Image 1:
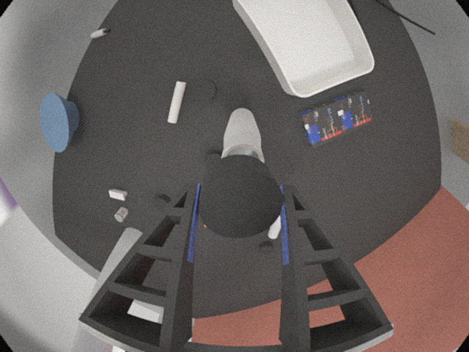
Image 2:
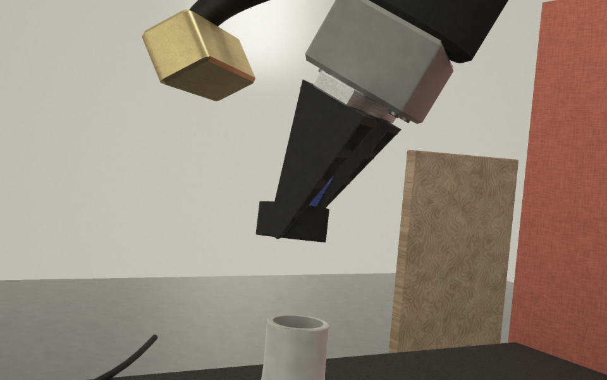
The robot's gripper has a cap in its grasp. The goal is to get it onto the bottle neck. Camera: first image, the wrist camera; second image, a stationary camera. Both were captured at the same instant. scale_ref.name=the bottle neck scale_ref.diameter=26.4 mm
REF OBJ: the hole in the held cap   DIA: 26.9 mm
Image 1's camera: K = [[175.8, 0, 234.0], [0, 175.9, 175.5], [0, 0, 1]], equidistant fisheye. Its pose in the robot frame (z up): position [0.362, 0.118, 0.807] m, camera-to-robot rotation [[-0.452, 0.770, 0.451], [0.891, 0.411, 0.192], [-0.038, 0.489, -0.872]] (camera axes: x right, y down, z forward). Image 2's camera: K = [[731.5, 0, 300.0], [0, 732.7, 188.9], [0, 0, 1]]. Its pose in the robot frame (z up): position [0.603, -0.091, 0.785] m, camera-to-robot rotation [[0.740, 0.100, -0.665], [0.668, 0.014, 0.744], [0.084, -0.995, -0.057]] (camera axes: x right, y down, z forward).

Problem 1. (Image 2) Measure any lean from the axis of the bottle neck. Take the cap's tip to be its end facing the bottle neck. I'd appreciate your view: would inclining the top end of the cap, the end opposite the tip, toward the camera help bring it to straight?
Yes
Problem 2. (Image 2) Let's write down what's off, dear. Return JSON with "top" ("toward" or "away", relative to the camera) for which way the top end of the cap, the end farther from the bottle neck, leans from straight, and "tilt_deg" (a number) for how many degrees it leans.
{"top": "away", "tilt_deg": 8}
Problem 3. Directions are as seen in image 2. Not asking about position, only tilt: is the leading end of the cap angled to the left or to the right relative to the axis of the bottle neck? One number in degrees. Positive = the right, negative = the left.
-2
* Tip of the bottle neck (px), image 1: (242, 163)
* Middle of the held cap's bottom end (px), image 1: (237, 187)
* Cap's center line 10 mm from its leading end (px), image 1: (240, 202)
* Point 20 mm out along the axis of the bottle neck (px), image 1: (242, 181)
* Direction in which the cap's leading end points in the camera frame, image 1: [-0.10, -0.48, 0.87]
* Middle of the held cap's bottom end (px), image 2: (290, 238)
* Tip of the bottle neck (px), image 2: (298, 321)
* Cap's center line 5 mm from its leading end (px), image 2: (292, 226)
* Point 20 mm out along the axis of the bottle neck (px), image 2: (302, 275)
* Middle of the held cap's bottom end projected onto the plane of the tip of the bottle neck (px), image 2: (283, 321)
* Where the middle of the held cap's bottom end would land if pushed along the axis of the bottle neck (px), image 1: (238, 154)
